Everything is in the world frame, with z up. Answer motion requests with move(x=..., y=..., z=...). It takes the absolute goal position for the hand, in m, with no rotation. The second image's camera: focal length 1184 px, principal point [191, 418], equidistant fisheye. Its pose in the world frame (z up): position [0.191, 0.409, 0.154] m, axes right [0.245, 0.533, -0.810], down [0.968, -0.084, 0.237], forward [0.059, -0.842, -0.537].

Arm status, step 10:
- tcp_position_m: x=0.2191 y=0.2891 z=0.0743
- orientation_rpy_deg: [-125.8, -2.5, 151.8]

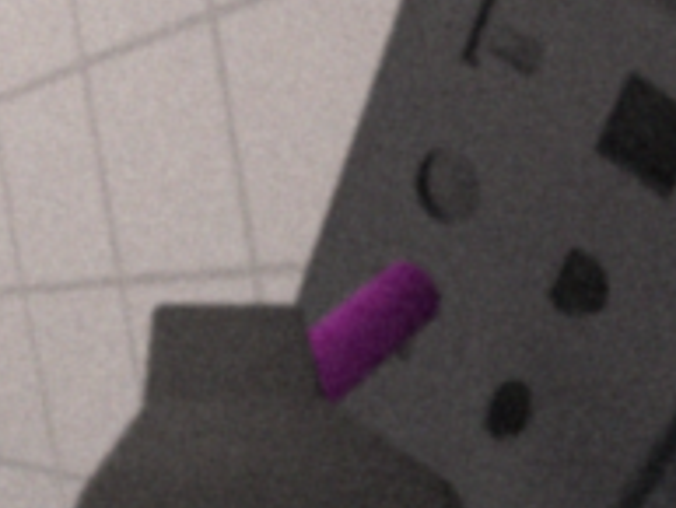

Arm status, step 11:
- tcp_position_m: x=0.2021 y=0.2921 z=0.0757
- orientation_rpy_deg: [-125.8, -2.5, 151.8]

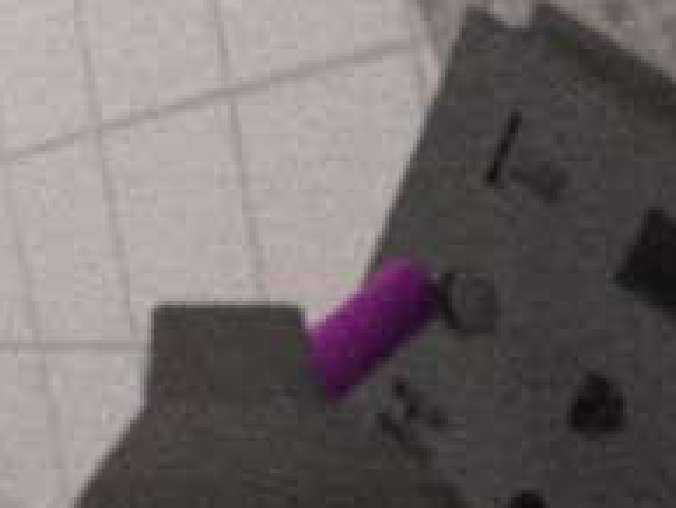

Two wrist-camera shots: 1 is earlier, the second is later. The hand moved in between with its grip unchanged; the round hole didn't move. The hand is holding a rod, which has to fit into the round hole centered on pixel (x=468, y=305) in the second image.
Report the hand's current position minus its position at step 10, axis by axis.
x=-0.0170 y=0.0030 z=0.0014

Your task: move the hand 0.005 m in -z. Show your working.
Now at x=0.2021 y=0.2921 z=0.0757
Move by x=0.0000 y=0.0000 z=-0.0050
x: 0.2021 + 0.0000 = 0.2021
y: 0.2921 + 0.0000 = 0.2921
z: 0.0757 - 0.0050 = 0.0707
Answer: move(x=0.2021, y=0.2921, z=0.0707)
